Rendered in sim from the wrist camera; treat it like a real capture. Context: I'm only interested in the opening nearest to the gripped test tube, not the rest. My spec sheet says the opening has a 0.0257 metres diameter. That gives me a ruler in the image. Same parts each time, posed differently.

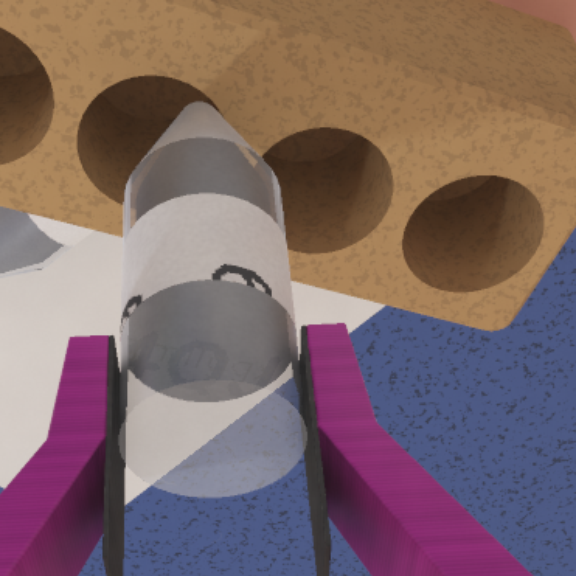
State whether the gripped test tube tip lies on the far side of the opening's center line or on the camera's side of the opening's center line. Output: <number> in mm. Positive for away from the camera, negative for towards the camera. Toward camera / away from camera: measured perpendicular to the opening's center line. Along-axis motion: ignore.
-6
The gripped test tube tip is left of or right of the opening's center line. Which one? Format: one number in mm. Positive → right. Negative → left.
7
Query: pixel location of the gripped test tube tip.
(199, 117)
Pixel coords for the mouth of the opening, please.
(154, 147)

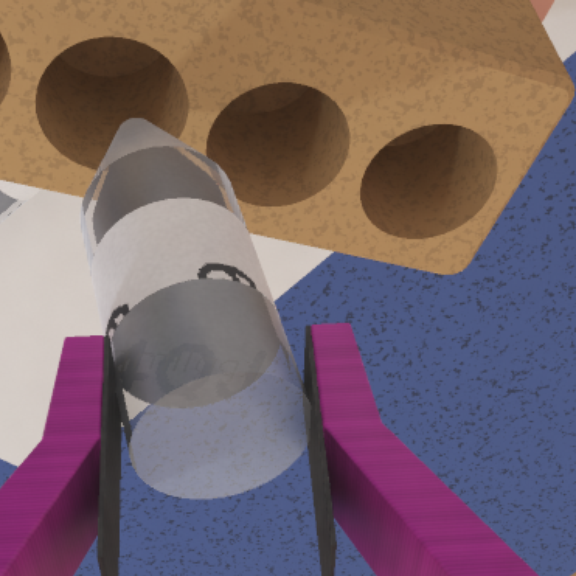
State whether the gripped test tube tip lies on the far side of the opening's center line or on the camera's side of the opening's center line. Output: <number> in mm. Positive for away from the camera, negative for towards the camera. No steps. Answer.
0
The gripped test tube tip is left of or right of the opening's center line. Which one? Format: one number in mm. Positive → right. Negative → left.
4
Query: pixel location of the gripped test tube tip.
(135, 133)
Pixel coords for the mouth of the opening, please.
(112, 107)

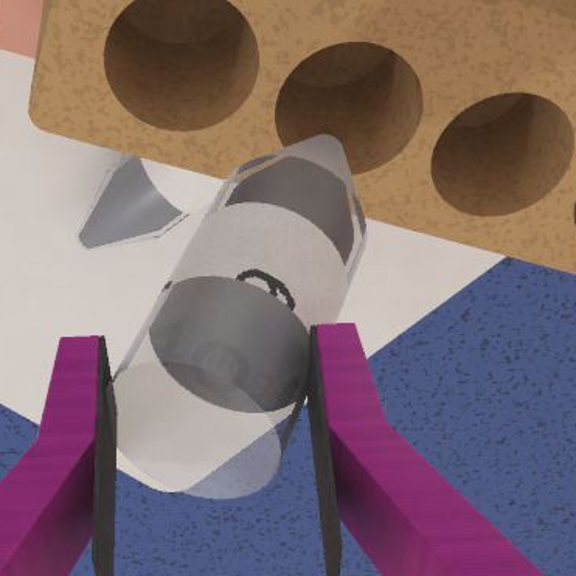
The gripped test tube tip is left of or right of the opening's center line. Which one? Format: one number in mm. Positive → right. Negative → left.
-5
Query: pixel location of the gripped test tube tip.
(326, 150)
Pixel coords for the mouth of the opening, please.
(348, 112)

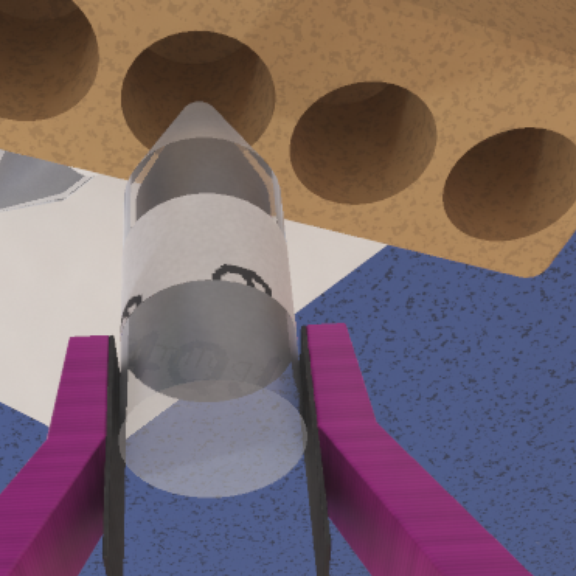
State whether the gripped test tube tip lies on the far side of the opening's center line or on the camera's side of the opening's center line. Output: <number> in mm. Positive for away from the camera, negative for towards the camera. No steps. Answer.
0
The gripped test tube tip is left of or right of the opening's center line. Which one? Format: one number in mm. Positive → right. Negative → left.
0
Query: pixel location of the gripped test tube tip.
(199, 117)
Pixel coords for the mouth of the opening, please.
(198, 101)

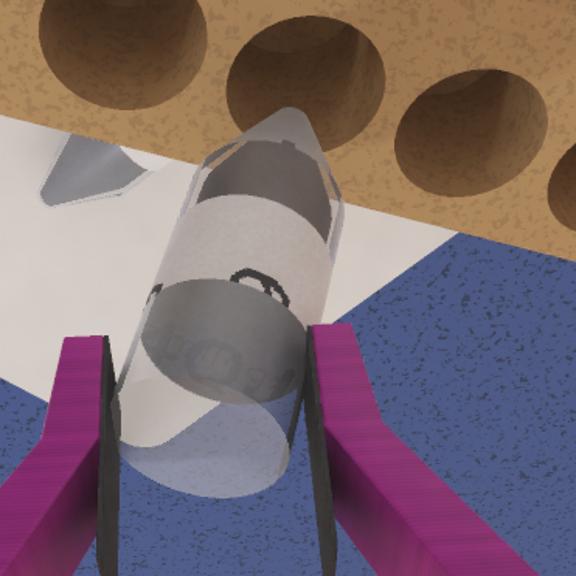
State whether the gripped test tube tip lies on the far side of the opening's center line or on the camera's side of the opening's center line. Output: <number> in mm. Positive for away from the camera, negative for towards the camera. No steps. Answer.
5
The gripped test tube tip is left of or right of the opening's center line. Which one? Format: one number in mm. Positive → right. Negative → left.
-3
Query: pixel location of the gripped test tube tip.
(291, 123)
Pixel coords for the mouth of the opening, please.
(305, 89)

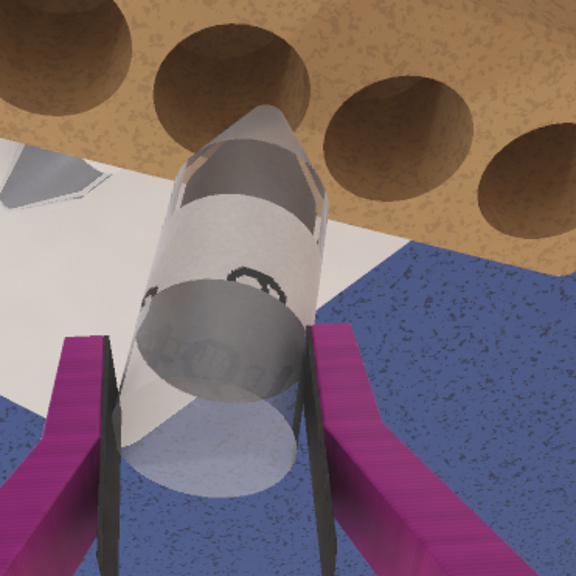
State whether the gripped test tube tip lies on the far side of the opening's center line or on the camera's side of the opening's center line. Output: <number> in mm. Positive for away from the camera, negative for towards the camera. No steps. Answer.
3
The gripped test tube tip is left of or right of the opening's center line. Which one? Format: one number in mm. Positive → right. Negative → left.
5
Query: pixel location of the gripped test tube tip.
(267, 120)
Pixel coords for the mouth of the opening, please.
(232, 96)
